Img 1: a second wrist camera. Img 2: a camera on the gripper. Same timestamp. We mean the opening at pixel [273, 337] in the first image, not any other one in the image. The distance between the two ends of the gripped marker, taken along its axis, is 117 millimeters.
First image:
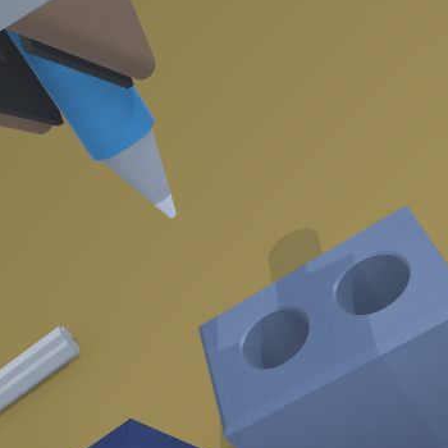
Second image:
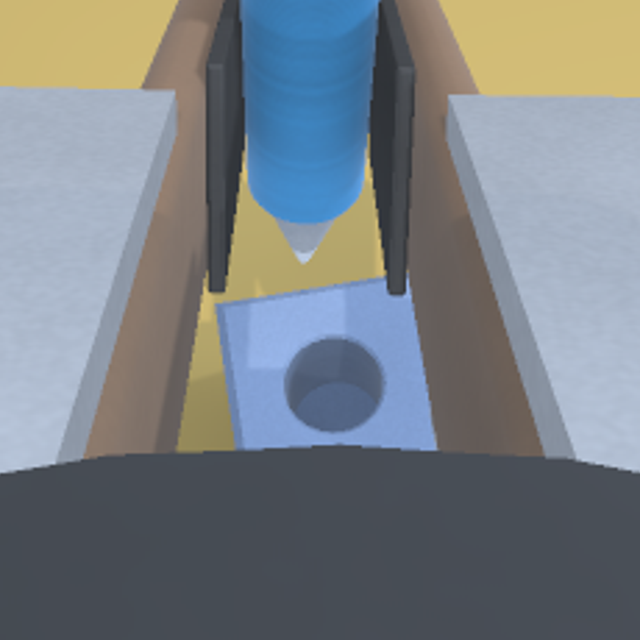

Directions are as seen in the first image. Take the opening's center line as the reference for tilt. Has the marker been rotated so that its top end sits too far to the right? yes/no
yes

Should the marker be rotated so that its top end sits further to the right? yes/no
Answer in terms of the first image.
no

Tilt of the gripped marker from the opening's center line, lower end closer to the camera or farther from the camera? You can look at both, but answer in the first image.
closer

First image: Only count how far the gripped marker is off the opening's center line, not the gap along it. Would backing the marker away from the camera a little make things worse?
Yes

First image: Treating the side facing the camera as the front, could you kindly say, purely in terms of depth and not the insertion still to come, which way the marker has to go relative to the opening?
Toward the front
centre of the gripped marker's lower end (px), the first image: (173, 216)
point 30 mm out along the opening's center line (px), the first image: (204, 257)
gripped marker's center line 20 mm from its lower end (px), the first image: (127, 146)
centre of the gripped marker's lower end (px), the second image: (303, 258)
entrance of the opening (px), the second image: (333, 383)
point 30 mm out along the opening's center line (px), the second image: (326, 331)
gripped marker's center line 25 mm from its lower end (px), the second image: (305, 163)
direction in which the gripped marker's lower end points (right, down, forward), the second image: [-0.03, 0.66, 0.75]
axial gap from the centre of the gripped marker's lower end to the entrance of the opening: 37 mm
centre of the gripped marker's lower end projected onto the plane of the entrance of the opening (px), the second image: (314, 334)
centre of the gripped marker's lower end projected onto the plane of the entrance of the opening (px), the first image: (258, 314)
